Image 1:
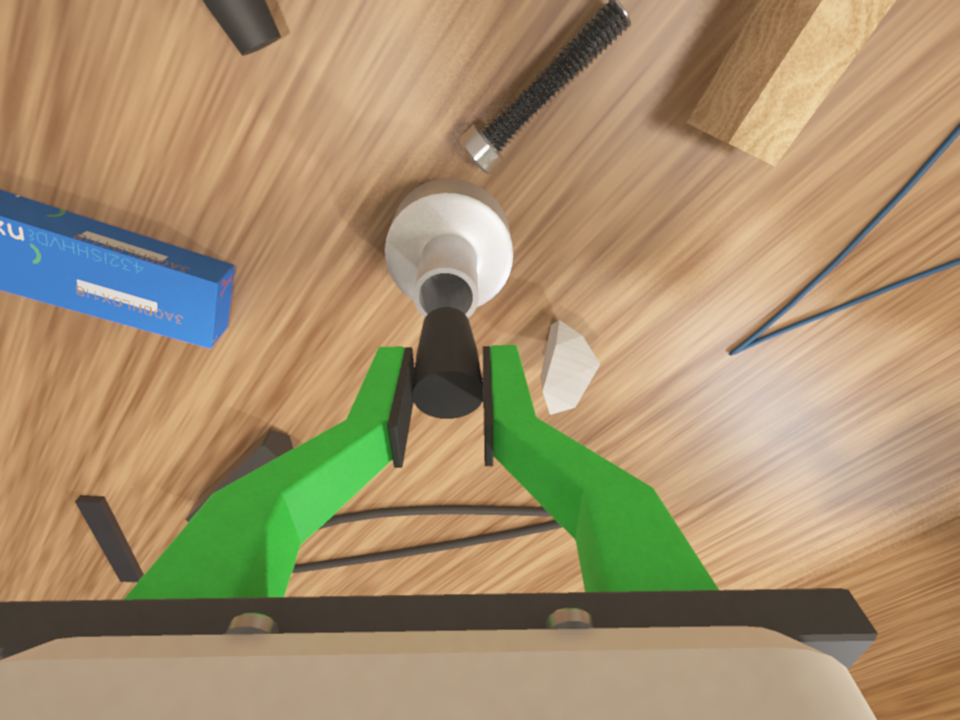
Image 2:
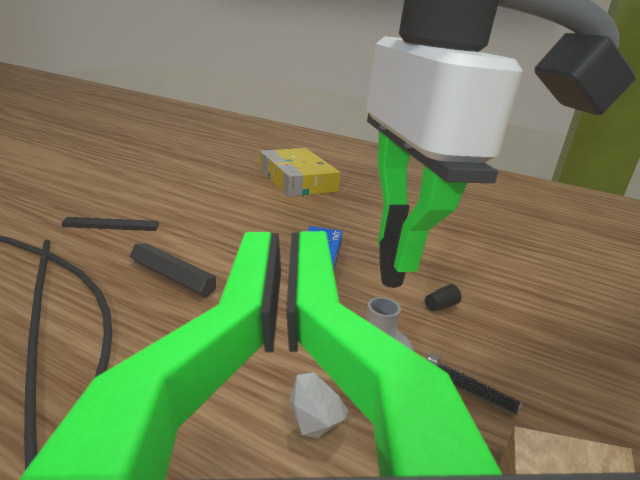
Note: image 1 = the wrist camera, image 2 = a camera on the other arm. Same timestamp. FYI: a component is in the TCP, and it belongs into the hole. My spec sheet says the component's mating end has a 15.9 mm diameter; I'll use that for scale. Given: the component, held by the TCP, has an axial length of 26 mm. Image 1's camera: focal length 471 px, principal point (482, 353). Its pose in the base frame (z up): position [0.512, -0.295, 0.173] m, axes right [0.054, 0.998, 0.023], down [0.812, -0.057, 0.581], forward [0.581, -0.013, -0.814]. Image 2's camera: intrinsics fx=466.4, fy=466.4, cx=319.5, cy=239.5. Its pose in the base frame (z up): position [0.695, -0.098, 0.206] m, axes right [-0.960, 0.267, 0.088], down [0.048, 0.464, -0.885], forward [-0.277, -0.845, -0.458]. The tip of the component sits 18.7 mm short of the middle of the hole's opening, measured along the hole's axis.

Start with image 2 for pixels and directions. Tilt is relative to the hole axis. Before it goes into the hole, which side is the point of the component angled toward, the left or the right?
It's angled toward the right.
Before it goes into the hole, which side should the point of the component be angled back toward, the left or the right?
It should be angled back toward the left.
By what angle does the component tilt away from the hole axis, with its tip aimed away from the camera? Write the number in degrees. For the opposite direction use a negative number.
6
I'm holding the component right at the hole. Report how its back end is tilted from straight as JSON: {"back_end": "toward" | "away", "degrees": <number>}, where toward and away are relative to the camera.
{"back_end": "toward", "degrees": 6}
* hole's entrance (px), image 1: (446, 297)
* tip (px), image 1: (446, 325)
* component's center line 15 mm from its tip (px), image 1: (447, 364)
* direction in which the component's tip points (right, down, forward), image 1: [-0.08, -0.68, 0.73]
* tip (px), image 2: (392, 281)
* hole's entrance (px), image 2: (384, 306)
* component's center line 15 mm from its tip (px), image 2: (393, 259)
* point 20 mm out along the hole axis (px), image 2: (389, 278)
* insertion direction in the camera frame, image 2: [-0.09, 0.88, 0.46]
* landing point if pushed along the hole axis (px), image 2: (387, 307)
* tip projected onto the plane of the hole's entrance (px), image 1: (448, 292)
